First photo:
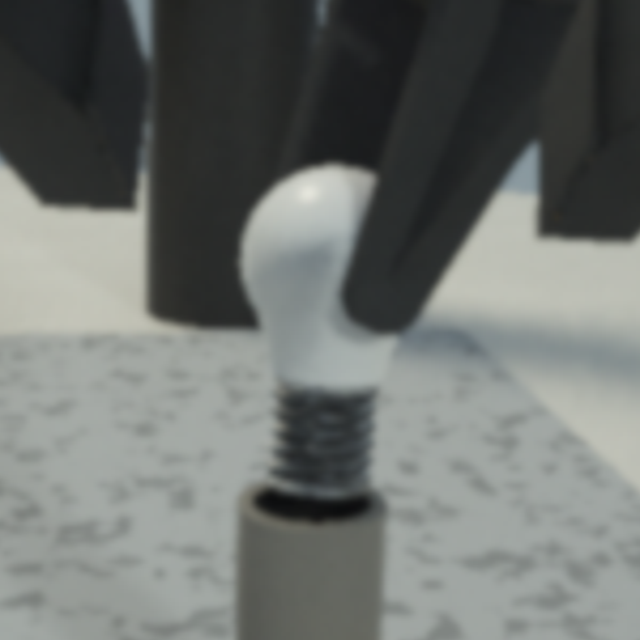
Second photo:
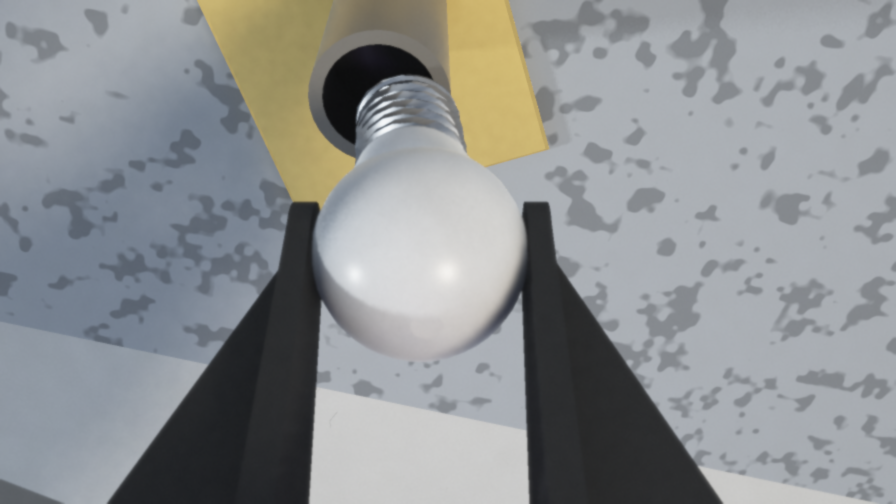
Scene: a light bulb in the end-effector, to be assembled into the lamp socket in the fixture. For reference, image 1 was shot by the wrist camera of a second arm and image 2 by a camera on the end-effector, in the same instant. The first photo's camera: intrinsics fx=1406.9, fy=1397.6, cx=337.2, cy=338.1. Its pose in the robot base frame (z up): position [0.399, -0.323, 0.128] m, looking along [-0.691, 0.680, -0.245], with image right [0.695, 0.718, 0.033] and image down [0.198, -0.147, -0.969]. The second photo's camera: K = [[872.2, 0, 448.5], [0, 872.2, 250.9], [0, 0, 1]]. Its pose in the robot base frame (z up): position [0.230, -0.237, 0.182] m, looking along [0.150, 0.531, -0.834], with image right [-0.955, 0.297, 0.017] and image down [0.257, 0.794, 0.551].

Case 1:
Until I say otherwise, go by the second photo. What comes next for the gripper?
Tilt the light bulb's back end 4° to the left and 4° toward the viewer, pivoting on its leading end. Move the light bulb 4.7 mm to the left and 2.6 mm toward the viewer. Then guide it straight in.

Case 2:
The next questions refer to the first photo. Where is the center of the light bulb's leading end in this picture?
x=318, y=484

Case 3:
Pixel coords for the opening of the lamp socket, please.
x=312, y=501

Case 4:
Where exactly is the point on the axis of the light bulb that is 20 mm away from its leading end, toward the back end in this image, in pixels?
x=327, y=357

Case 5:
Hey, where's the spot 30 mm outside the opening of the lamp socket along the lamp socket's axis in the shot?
x=318, y=309

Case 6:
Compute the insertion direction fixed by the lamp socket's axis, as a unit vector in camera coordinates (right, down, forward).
[-0.03, 0.97, 0.24]

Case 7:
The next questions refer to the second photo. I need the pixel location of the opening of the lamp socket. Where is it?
x=379, y=99

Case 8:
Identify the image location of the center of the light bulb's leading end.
x=407, y=119

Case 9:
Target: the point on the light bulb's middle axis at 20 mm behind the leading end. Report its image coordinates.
x=414, y=189

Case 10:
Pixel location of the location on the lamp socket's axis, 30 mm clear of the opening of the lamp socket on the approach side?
x=368, y=192

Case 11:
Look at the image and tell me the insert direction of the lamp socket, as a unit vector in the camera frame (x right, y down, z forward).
[-0.02, -0.55, 0.83]

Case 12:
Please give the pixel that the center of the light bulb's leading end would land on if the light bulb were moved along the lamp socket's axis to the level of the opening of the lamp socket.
x=408, y=117

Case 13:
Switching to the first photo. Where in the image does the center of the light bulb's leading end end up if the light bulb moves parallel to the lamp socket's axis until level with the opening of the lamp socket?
x=317, y=489

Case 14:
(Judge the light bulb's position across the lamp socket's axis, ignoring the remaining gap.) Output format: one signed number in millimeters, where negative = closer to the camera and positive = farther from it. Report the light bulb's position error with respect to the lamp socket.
5.3

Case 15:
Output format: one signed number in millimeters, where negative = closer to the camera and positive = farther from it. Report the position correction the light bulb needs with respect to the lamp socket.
-5.3
